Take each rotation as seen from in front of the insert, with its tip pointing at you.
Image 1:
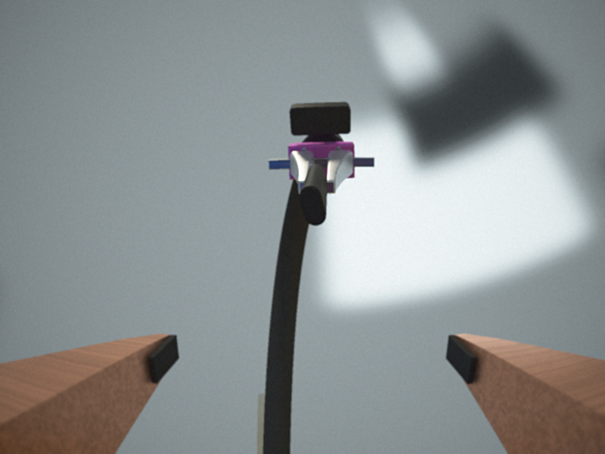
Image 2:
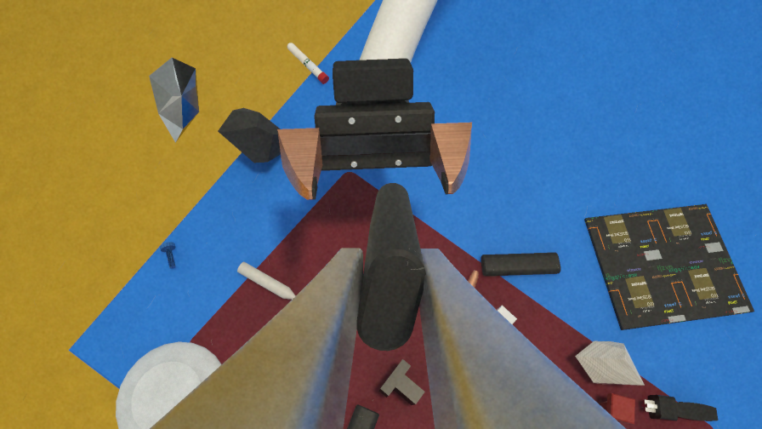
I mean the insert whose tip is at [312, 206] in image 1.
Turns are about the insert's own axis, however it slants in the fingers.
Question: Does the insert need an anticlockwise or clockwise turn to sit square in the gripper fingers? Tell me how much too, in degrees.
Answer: clockwise, 13 degrees
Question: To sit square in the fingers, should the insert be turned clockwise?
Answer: yes
